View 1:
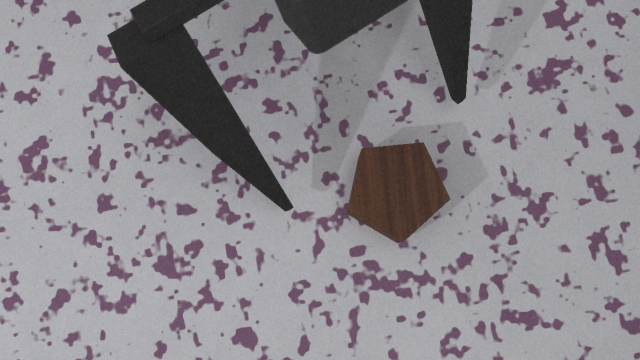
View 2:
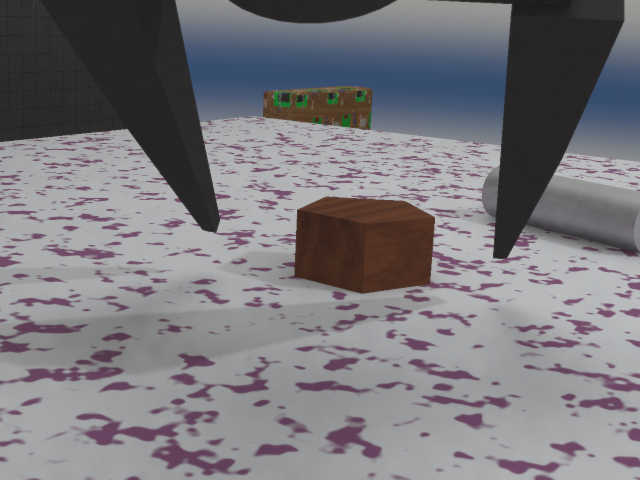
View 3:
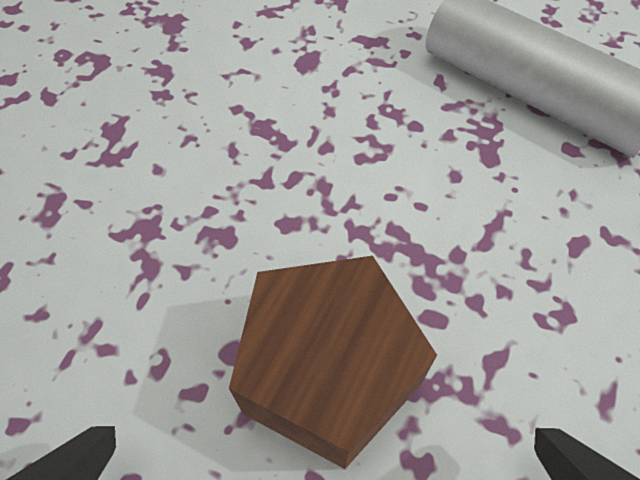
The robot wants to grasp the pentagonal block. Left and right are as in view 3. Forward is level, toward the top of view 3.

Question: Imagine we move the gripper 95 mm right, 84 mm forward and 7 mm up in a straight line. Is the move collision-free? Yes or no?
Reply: No
